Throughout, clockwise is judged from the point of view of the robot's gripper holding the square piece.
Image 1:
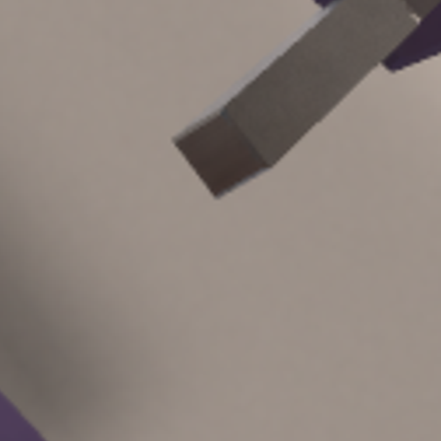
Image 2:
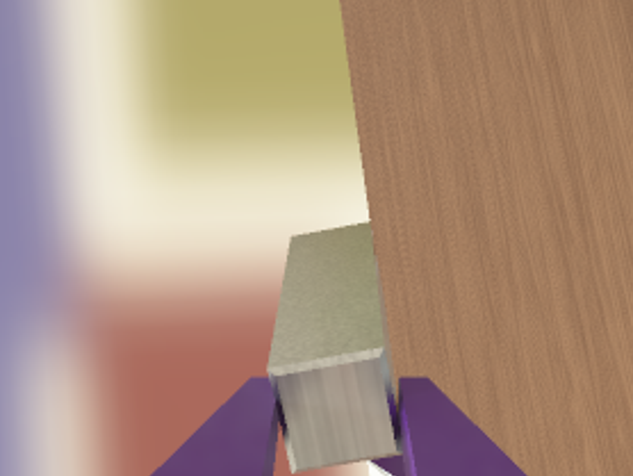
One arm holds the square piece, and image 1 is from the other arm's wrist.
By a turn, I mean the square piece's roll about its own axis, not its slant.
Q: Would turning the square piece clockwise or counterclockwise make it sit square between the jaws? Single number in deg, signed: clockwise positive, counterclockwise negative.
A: +11
